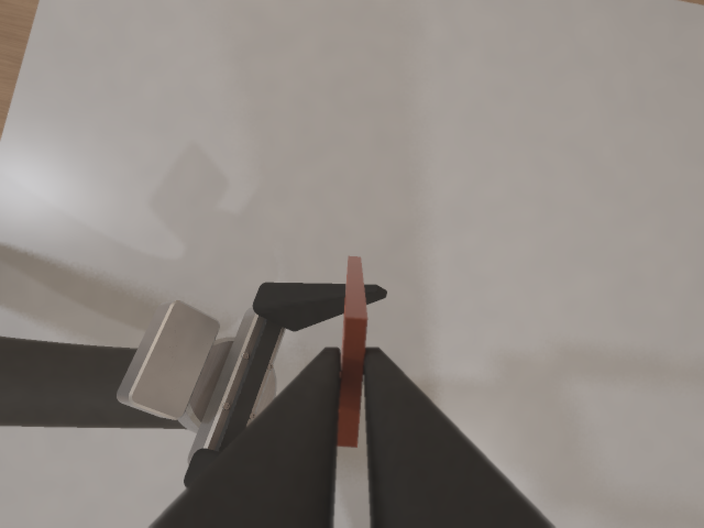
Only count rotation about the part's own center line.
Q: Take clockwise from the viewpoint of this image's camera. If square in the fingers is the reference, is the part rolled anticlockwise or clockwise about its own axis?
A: clockwise
